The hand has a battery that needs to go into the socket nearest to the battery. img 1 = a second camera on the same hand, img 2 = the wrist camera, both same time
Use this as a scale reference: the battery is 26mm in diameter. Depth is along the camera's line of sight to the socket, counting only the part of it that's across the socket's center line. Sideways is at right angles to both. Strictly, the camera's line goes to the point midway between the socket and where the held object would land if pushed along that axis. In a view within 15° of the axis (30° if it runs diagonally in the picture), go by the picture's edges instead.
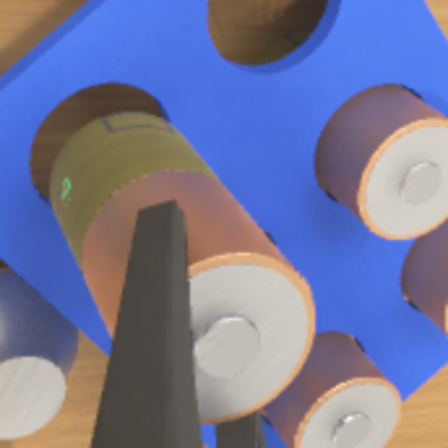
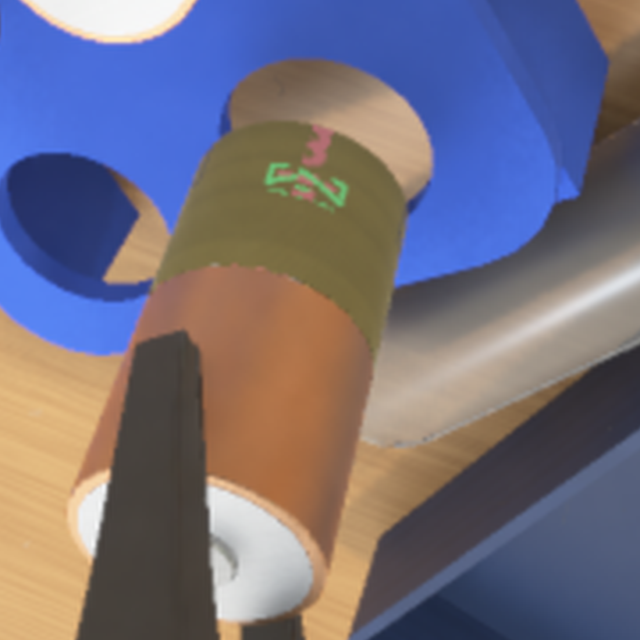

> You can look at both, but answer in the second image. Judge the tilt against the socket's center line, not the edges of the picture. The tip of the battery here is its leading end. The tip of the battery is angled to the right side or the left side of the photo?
It is angled to the left side.
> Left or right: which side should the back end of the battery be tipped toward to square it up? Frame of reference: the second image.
Left
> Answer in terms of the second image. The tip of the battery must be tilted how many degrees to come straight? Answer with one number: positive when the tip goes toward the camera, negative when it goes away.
-2°
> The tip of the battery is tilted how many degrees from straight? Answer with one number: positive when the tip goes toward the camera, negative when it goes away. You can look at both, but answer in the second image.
+2°
